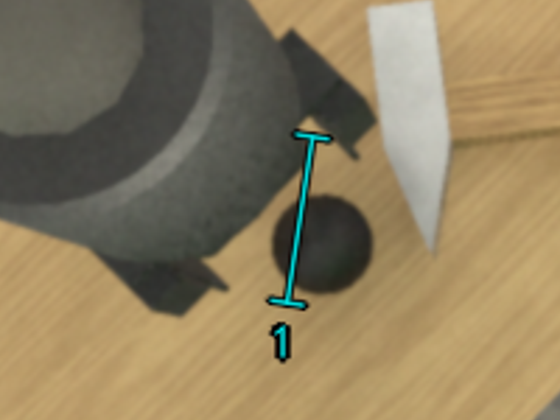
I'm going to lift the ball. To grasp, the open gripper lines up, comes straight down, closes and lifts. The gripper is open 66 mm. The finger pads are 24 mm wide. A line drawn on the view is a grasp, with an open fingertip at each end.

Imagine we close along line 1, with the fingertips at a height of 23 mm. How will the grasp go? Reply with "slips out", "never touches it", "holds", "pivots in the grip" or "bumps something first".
holds
